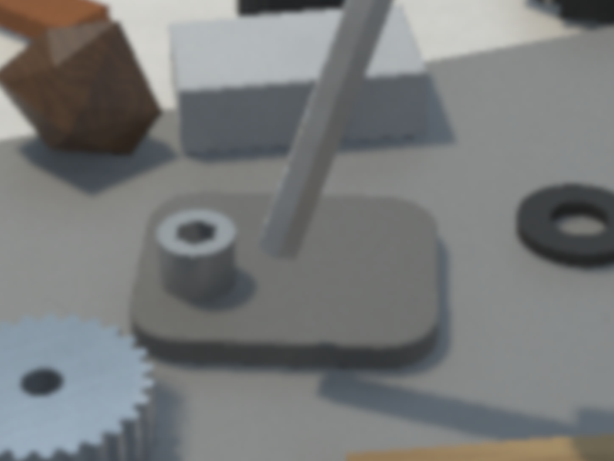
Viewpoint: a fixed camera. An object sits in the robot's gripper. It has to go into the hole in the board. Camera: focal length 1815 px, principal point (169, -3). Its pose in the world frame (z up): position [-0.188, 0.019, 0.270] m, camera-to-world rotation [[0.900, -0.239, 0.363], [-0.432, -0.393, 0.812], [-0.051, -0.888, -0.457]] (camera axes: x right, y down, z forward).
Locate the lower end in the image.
(277, 249)
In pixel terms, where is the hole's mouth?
(196, 232)
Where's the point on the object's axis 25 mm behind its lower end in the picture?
(318, 139)
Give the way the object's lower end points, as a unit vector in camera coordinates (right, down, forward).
[-0.28, 0.87, 0.41]
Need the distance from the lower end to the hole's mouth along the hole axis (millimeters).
8.9
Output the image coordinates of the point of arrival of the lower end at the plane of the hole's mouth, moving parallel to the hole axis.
(278, 287)
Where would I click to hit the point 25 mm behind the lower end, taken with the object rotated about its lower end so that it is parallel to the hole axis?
(274, 137)
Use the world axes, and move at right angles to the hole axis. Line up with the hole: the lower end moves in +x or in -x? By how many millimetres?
5.6 mm -x
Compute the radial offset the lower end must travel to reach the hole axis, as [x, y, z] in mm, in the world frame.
[-5.6, 24.5, 0.0]
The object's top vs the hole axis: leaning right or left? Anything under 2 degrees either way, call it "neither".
right
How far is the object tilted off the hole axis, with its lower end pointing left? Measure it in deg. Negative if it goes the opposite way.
19
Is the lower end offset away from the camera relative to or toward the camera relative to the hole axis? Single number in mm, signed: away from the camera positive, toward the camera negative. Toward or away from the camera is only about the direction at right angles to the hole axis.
-19.5
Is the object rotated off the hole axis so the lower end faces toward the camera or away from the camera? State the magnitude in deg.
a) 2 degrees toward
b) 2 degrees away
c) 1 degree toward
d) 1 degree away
a
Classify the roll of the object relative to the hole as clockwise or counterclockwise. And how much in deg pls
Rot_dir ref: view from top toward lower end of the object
Can't tell exactly from this view: probably between 8 degrees clockwise and 24 degrees counterclockwise. I'd look again from closer, or from another side.
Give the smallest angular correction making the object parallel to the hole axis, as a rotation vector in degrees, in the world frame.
[-7, -18, 0]
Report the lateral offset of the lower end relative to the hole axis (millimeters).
25.1
